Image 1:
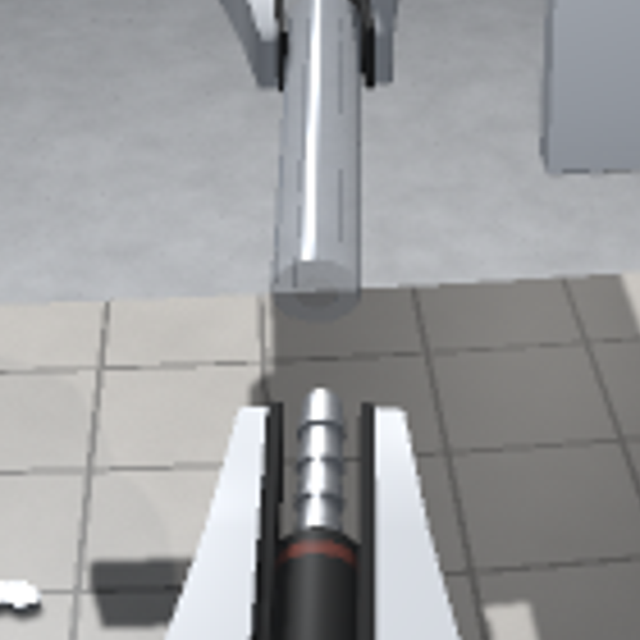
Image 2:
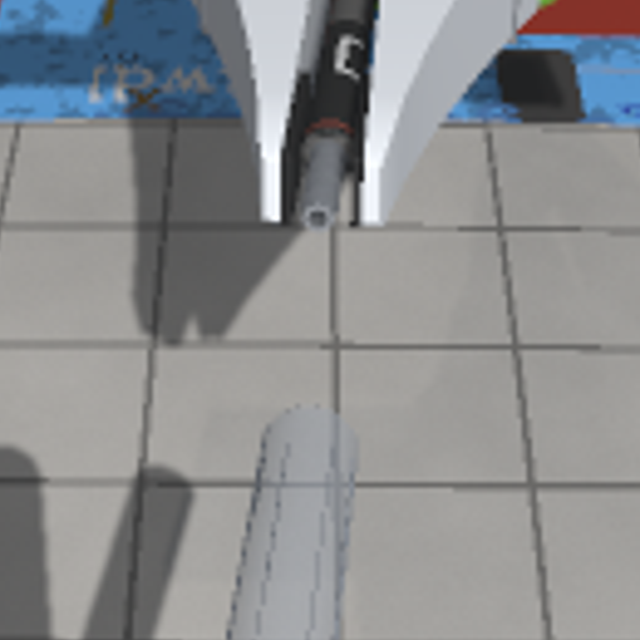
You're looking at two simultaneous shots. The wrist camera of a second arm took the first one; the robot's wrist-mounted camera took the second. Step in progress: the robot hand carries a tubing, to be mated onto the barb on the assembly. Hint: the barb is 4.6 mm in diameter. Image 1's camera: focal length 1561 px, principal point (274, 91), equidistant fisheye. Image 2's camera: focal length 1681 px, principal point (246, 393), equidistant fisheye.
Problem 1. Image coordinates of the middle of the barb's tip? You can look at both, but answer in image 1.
(322, 402)

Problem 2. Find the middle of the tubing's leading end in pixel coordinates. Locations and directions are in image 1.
(316, 293)

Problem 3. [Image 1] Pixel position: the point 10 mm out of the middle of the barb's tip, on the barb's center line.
(324, 326)

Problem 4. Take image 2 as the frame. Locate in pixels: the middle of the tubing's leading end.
(310, 444)

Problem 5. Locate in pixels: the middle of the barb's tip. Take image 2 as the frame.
(318, 219)

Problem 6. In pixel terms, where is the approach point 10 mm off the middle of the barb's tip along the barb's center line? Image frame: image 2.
(311, 260)

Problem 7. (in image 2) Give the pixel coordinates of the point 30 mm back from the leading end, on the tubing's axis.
(283, 632)

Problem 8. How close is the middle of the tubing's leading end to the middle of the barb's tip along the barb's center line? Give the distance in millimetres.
27 mm

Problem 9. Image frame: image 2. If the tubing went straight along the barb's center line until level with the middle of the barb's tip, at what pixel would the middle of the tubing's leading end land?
(328, 312)

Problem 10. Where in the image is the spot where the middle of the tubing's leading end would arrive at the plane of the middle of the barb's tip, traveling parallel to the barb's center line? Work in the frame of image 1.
(309, 483)

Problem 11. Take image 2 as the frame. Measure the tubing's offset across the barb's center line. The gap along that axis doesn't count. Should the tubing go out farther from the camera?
No

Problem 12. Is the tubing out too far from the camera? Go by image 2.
Yes

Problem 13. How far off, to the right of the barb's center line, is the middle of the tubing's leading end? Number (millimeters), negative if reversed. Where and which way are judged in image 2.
3
